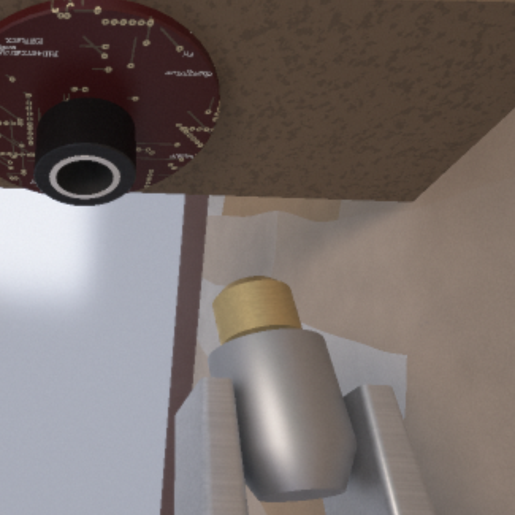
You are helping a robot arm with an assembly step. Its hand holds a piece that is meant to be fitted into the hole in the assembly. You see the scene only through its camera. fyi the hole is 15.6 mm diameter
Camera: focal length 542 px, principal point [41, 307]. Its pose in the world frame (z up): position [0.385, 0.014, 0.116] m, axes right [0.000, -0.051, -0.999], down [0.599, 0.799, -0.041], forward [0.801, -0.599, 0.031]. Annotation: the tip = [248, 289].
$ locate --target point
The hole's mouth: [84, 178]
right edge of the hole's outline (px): [113, 175]
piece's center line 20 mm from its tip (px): [271, 382]
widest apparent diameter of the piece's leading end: 55 px
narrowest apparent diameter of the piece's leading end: 23 px
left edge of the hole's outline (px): [56, 180]
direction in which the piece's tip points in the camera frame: [-0.04, -0.88, 0.47]
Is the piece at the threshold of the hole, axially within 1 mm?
no
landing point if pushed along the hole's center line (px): [230, 129]
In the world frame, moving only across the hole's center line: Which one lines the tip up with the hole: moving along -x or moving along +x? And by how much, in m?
0.0199 m +x
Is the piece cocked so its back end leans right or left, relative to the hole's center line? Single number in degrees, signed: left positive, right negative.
-6
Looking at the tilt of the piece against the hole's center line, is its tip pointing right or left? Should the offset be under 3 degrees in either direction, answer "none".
left
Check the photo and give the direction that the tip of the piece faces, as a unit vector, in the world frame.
[-0.15, -0.98, 0.09]
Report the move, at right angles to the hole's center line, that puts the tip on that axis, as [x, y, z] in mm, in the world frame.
[19.9, -4.9, 32.8]
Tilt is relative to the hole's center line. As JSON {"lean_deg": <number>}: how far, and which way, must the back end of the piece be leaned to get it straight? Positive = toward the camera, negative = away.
{"lean_deg": -4}
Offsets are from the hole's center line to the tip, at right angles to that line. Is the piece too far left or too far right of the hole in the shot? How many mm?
Right, 36.2 mm
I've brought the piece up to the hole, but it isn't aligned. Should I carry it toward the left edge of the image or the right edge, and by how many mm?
The left edge, 36.2 mm
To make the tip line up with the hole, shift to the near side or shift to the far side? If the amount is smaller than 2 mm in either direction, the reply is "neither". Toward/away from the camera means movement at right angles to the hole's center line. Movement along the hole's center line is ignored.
far side
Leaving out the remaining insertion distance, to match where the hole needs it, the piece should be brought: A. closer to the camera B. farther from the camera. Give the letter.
B
